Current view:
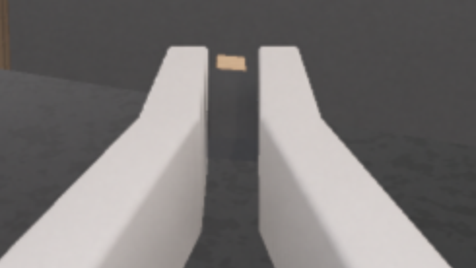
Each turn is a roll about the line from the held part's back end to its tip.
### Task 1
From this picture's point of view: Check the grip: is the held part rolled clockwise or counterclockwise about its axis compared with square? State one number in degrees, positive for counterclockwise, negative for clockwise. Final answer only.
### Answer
-6
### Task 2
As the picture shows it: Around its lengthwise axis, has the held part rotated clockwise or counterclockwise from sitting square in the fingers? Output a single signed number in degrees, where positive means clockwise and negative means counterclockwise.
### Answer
6
